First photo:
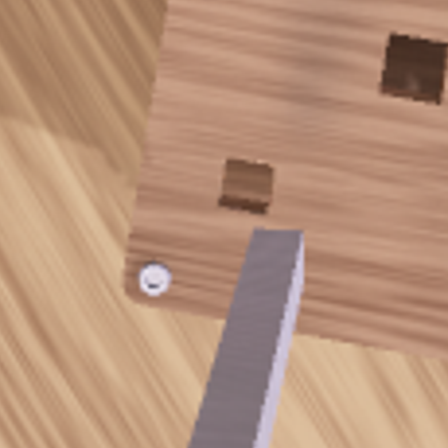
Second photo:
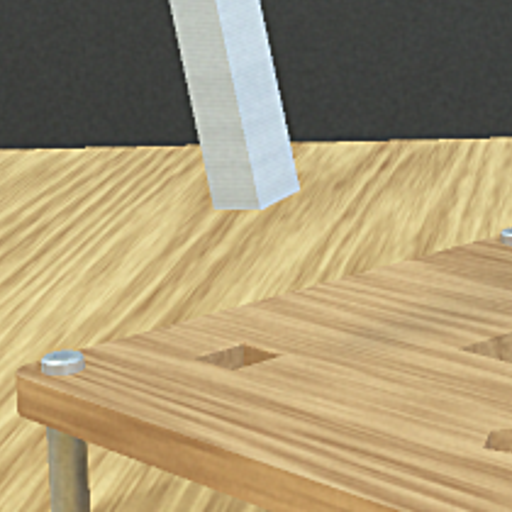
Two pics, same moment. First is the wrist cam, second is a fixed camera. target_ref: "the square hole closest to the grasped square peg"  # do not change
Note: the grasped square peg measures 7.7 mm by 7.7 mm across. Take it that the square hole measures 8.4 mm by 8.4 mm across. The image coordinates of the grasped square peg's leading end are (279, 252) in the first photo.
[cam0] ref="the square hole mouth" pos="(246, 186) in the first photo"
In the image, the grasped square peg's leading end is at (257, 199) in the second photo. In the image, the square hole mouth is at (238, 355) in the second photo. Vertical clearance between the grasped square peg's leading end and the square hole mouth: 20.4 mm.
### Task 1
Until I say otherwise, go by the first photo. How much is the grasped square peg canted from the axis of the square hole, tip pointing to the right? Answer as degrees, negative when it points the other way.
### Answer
4
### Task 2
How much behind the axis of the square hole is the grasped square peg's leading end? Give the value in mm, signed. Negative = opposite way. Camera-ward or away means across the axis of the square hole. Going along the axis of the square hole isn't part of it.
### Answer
1.0
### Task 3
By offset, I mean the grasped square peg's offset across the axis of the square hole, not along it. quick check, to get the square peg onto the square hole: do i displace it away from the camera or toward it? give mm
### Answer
toward the camera, 1.0 mm
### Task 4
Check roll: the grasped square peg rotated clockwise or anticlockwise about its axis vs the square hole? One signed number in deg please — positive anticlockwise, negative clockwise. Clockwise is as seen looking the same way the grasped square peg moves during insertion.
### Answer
10
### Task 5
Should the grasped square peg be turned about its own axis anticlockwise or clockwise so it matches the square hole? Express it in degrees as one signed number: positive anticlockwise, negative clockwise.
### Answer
-10
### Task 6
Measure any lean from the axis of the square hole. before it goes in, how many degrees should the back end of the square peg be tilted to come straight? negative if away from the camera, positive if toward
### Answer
+8°
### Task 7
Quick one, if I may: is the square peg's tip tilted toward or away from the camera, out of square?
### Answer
Toward
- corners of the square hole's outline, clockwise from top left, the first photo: (225, 157), (274, 166), (266, 214), (217, 205)
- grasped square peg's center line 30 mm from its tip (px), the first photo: (245, 384)
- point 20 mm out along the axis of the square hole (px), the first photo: (235, 237)
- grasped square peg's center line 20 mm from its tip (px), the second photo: (223, 41)
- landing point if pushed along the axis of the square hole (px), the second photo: (267, 367)
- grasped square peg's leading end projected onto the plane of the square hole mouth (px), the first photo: (285, 198)
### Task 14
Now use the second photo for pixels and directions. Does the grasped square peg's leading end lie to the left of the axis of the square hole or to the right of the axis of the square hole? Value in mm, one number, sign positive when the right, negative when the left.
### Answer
3.5
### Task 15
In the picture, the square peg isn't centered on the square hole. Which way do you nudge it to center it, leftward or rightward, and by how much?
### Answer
Leftward, 3.5 mm
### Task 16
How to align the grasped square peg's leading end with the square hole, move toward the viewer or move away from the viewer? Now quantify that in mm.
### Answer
away, 6.0 mm
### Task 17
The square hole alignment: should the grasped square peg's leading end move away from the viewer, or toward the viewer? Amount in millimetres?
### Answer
away, 6.0 mm
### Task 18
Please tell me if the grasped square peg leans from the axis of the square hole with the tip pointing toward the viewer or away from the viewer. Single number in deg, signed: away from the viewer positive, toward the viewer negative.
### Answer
2
